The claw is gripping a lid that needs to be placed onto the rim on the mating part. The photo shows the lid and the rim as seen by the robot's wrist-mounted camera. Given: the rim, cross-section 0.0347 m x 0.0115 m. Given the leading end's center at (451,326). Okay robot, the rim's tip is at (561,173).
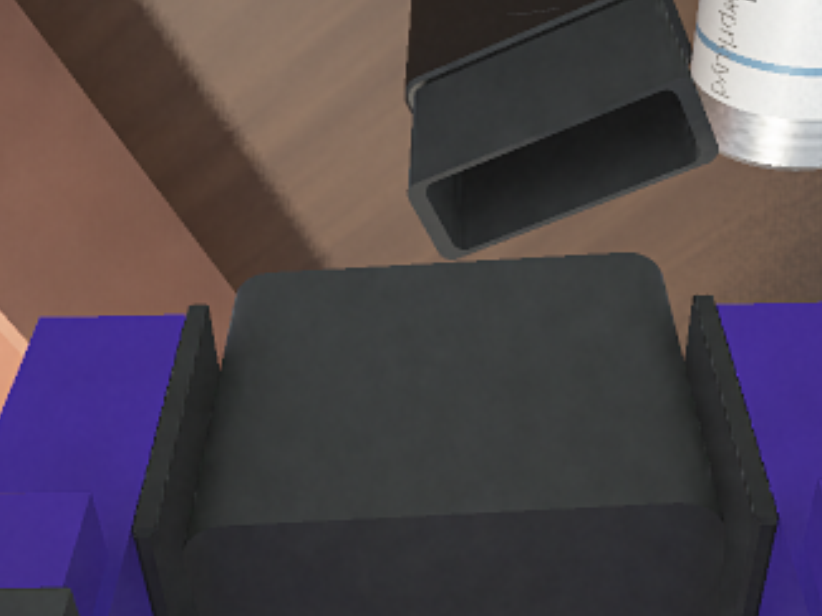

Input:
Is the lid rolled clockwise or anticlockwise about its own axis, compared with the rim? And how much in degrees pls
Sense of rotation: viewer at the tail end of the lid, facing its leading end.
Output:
Clockwise, 21°
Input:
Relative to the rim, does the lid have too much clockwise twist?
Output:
Yes.
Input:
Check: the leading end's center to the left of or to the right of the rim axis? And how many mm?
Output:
Left, 12 mm
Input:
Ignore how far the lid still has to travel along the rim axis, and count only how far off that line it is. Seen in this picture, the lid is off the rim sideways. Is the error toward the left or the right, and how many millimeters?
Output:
Toward the left, 12 mm
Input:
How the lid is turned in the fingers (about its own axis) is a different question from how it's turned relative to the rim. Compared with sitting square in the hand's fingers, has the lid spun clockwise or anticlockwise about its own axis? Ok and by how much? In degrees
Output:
Anticlockwise, 3°
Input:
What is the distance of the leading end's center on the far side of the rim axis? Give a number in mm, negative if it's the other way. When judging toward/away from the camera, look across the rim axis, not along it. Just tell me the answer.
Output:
-3
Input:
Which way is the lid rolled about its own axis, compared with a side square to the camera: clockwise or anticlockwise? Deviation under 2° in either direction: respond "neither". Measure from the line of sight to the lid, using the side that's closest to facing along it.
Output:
Anticlockwise
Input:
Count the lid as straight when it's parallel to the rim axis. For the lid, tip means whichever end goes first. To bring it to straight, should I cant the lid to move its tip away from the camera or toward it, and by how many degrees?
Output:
Tip away from the camera, 3°
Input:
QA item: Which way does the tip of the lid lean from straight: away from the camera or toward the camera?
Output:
The tip leans 3° toward the camera.
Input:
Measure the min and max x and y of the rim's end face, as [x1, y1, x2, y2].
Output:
[402, 73, 723, 263]
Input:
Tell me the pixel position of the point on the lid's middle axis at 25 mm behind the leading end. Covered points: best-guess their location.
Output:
(455,543)
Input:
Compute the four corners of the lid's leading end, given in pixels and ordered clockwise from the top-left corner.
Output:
(229,272), (664,247), (658,376), (256,398)
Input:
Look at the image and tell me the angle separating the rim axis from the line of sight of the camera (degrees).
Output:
31°
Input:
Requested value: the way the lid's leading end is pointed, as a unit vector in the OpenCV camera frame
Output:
[-0.01, -0.58, 0.81]
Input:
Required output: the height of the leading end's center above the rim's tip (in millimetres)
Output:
31 mm
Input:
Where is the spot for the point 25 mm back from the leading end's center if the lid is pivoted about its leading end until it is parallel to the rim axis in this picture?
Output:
(450,530)
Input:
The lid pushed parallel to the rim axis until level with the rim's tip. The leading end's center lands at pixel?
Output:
(451,162)
